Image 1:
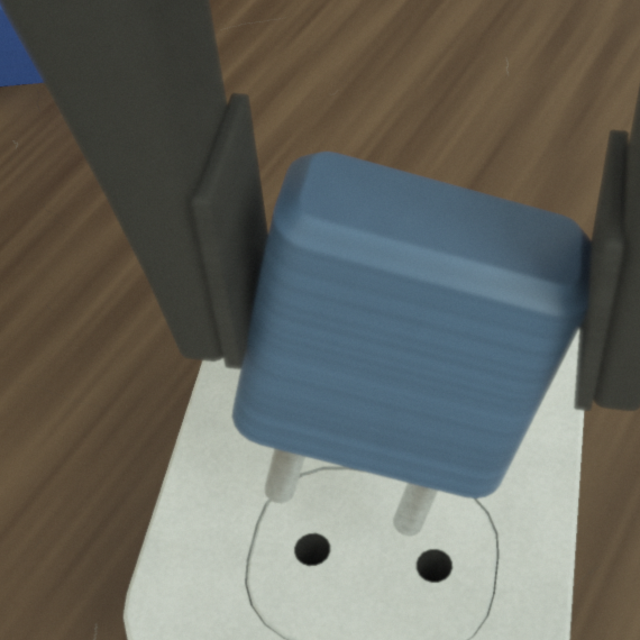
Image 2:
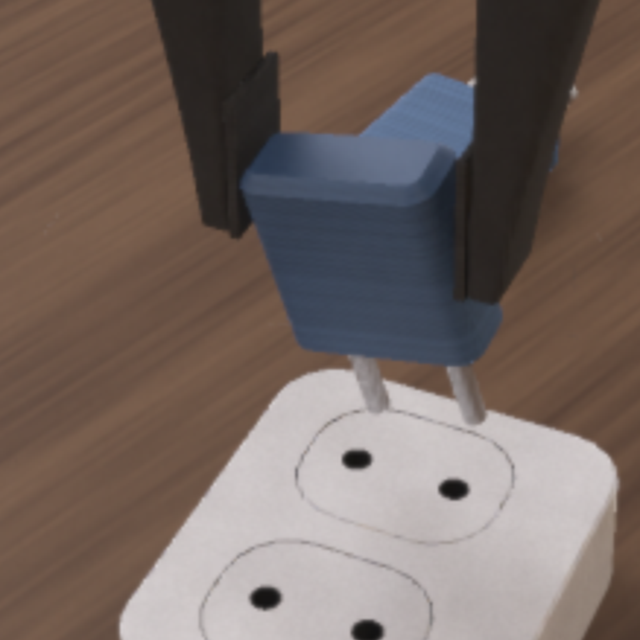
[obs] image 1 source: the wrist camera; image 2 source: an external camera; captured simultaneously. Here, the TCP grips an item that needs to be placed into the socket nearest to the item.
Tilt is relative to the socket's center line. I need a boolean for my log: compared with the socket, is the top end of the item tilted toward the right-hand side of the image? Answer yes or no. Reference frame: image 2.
no
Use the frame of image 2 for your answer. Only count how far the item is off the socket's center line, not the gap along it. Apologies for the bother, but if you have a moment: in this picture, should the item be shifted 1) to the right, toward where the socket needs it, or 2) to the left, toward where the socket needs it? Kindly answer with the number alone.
2
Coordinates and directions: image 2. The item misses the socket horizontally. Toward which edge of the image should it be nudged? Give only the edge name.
left
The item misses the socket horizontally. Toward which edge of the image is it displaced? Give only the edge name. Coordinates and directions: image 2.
right
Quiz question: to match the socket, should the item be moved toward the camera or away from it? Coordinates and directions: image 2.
Away from it
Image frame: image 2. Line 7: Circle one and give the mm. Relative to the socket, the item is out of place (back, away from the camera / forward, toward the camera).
Forward, toward the camera, 0.8 mm
